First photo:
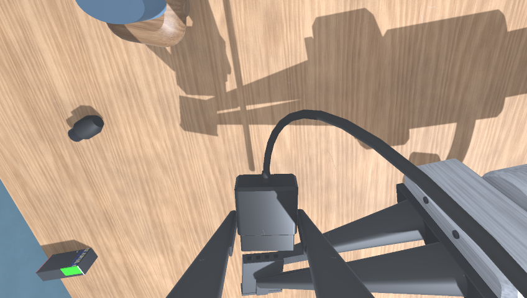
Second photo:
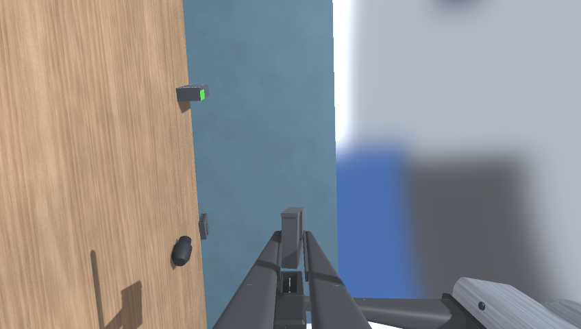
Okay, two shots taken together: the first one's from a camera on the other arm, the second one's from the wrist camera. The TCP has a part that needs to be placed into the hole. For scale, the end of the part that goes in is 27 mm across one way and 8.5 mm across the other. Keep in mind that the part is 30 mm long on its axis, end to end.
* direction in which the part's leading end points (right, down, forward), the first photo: [0.04, -0.91, -0.42]
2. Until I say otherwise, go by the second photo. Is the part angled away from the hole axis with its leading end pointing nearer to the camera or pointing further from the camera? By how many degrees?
nearer, 4 deg
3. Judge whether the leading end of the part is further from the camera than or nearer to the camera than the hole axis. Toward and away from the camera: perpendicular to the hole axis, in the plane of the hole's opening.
further
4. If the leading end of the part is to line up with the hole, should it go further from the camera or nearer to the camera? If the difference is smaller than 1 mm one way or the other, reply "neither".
nearer
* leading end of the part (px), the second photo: (292, 261)
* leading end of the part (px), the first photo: (262, 257)
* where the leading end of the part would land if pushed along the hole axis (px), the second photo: (292, 279)
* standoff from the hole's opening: 11 mm
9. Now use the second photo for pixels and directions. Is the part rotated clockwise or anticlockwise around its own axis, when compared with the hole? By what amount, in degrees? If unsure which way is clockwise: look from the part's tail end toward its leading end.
clockwise, 8 deg
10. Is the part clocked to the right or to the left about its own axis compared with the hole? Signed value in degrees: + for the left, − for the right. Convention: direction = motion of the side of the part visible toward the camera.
8
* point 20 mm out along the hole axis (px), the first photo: (267, 265)
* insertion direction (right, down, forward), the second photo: [-0.01, 1.00, 0.05]
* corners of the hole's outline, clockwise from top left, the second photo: (282, 272), (297, 272), (297, 292), (280, 292)
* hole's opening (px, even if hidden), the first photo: (267, 242)
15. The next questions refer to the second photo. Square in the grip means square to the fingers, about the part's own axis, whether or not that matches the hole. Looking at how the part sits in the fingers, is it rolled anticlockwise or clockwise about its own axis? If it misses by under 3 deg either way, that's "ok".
clockwise
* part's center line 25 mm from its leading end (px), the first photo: (261, 283)
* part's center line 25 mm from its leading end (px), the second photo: (293, 218)
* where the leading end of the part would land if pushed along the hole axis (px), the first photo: (262, 244)
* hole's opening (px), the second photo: (289, 281)
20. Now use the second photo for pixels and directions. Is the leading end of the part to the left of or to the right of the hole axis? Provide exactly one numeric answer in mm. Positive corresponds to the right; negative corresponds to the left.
2
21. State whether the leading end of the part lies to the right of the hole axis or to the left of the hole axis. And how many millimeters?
right, 2 mm
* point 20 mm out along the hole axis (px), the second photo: (289, 247)
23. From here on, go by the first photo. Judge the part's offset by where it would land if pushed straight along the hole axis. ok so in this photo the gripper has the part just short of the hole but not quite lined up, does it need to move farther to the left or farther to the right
farther to the right
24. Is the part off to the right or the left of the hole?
It's off to the left.
